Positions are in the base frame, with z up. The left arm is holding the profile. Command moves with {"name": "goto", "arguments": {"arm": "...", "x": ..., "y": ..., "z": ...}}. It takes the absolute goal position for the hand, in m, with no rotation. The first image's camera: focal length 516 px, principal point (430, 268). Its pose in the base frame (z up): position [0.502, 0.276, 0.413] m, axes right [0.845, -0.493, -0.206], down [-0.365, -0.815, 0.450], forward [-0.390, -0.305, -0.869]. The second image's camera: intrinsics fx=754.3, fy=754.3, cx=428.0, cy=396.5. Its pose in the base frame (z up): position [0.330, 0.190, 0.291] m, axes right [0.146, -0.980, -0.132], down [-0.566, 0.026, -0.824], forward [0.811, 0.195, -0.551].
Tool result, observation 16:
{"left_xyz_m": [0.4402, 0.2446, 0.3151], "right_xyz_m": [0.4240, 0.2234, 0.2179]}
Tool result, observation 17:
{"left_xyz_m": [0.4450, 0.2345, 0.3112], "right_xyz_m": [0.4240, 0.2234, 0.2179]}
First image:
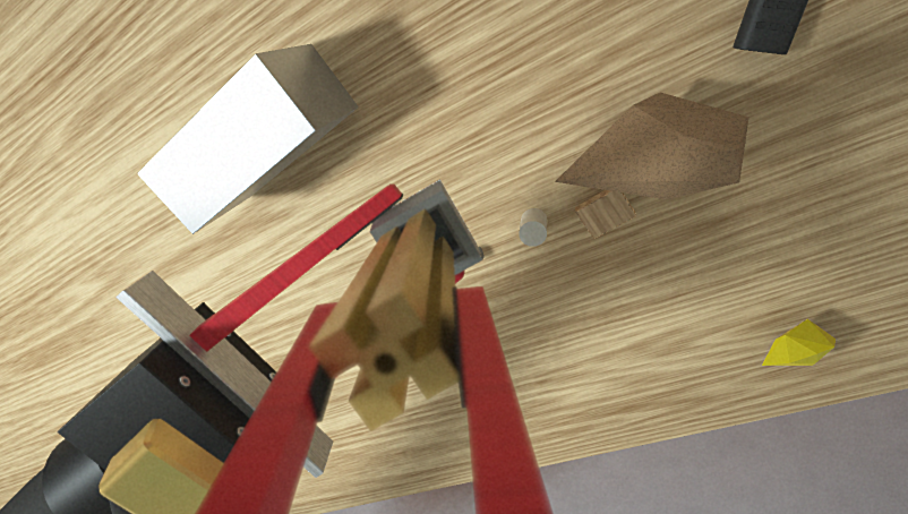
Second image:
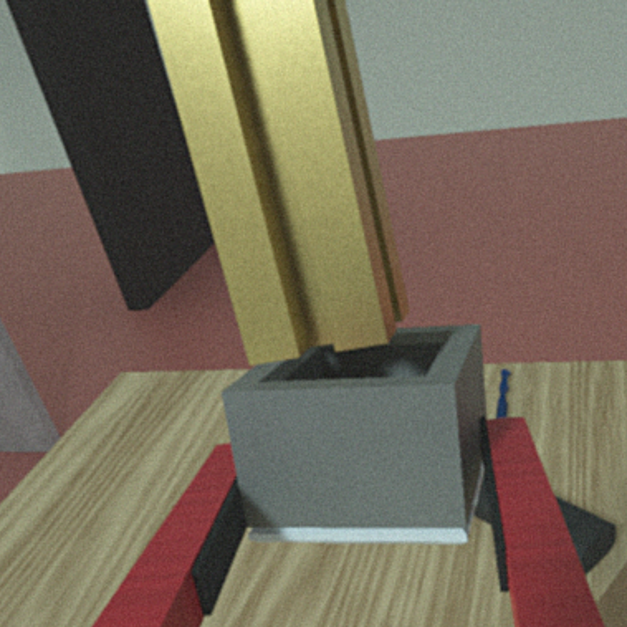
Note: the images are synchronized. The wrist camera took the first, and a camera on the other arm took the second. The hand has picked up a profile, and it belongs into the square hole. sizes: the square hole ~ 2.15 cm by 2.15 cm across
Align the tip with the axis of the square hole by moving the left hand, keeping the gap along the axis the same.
{"name": "goto", "arguments": {"arm": "left", "x": 0.4472, "y": 0.2310, "z": 0.3106}}
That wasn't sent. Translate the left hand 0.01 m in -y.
{"name": "goto", "arguments": {"arm": "left", "x": 0.4450, "y": 0.2245, "z": 0.3112}}
